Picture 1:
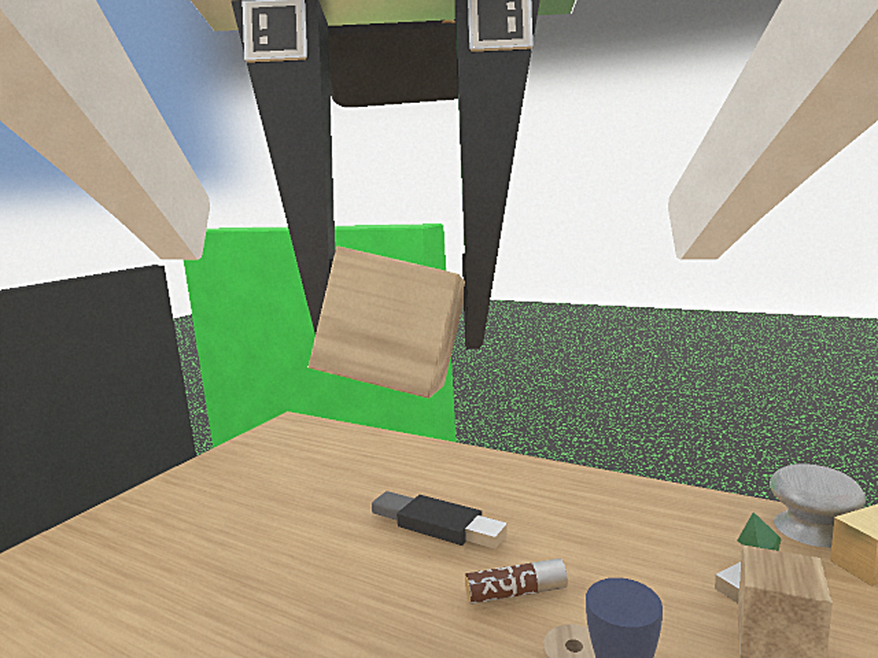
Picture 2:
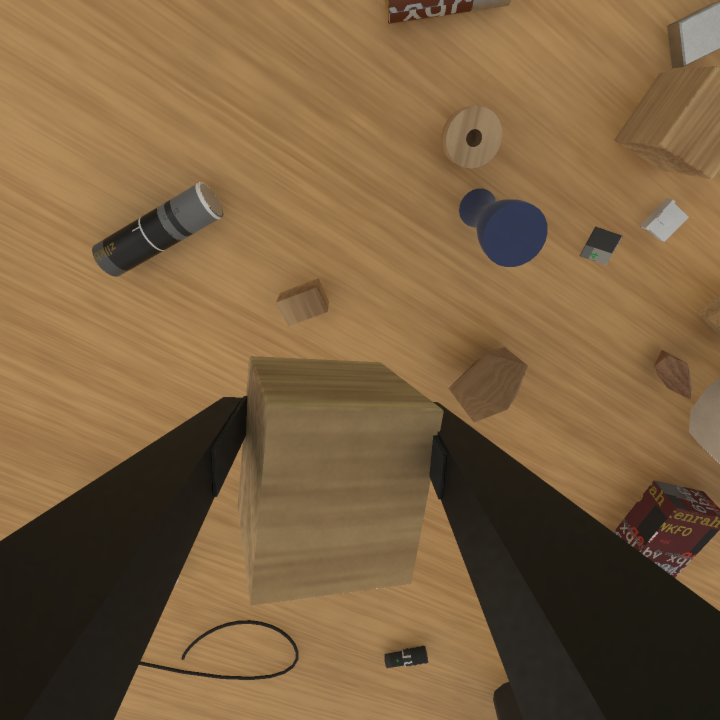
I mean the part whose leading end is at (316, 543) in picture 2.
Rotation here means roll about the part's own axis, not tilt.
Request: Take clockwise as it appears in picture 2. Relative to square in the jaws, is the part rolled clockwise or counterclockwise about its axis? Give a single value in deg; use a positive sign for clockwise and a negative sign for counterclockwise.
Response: -16
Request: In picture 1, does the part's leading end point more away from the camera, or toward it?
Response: toward
